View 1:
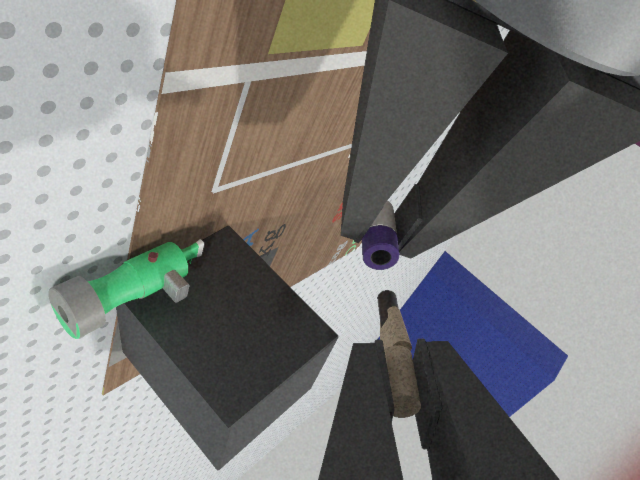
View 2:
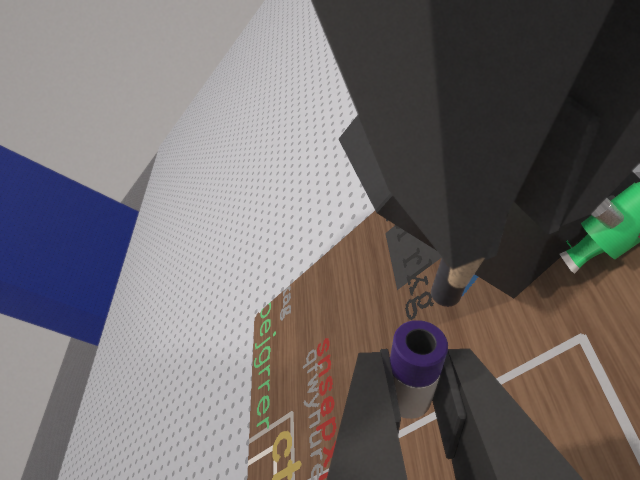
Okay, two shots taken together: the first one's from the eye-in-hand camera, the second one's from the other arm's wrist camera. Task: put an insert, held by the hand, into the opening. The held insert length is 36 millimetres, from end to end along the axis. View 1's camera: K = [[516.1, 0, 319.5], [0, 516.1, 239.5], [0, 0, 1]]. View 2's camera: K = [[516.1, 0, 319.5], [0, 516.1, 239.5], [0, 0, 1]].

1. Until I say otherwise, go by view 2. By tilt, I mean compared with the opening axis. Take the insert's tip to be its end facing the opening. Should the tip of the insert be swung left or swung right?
It should be swung right.
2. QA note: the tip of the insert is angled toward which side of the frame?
Left
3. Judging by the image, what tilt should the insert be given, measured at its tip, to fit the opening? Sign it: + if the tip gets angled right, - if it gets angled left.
3°
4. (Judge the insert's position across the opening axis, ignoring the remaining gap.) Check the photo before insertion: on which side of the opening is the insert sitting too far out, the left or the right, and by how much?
The right, 2 mm
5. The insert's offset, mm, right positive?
2 mm
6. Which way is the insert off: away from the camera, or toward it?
toward
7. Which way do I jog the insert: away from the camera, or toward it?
away
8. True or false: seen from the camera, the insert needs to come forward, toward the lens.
False
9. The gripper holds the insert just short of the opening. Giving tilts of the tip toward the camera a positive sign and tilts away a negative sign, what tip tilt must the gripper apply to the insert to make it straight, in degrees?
+5°
